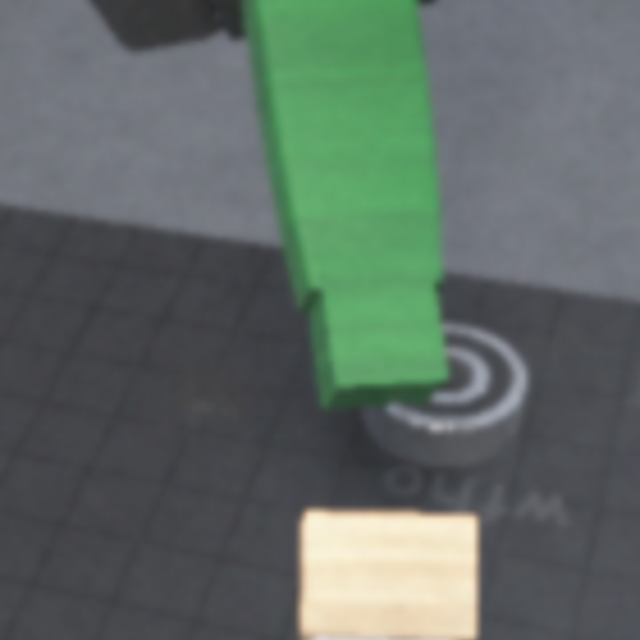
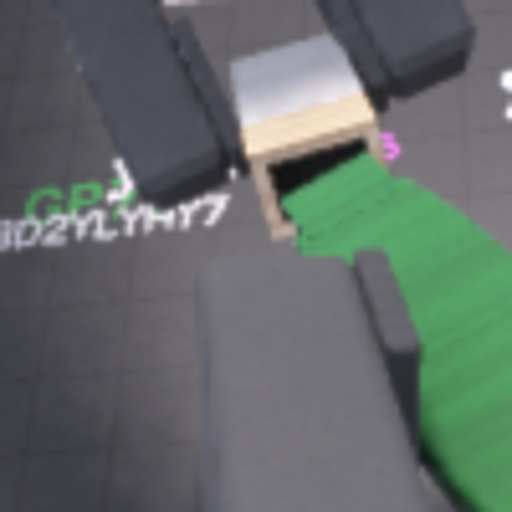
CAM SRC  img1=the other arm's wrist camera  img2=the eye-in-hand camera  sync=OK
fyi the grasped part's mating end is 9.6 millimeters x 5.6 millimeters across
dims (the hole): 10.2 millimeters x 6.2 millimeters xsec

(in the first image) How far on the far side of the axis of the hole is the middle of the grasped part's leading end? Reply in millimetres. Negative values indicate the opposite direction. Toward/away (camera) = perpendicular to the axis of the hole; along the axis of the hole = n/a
-1.9

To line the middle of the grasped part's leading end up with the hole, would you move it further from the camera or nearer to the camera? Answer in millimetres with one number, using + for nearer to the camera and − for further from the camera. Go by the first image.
-1.9

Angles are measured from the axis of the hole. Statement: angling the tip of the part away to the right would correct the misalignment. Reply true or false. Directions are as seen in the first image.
false

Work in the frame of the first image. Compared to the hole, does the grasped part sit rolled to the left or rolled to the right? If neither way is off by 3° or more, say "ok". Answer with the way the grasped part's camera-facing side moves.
Right
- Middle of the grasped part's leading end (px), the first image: [384, 395]
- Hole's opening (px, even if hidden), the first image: [385, 530]
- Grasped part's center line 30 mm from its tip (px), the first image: [340, 87]
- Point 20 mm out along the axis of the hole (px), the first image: [389, 311]
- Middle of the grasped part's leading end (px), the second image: [335, 199]
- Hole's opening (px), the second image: [323, 179]
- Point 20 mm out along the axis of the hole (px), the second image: [347, 250]
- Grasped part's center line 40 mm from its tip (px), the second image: [472, 360]
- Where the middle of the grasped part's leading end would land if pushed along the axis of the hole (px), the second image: [322, 161]
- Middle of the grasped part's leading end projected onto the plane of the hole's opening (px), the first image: [382, 524]

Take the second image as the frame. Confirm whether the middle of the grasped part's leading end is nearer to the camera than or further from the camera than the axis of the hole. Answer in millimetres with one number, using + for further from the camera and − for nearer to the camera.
-1.9

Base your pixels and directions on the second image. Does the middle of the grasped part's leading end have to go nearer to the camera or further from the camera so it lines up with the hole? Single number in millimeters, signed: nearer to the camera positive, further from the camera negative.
-1.9
